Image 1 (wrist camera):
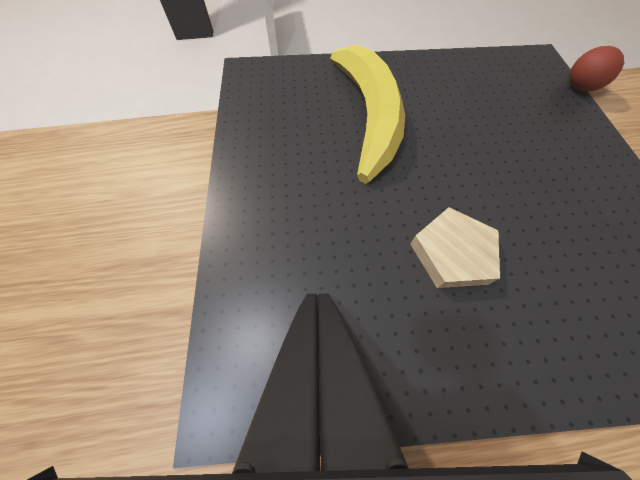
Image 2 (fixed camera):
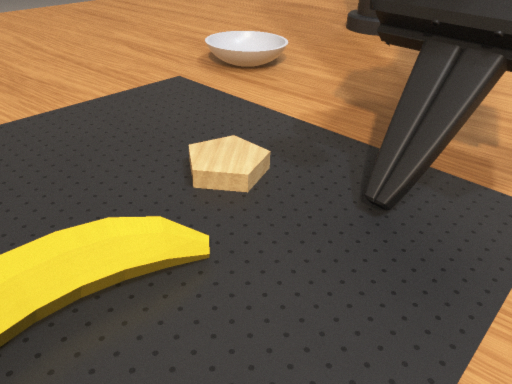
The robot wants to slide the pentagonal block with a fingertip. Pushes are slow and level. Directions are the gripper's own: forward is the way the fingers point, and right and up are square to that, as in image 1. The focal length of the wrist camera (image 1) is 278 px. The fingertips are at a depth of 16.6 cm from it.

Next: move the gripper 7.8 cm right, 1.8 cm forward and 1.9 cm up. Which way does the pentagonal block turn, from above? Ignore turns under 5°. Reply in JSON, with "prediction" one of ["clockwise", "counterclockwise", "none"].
{"prediction": "none"}
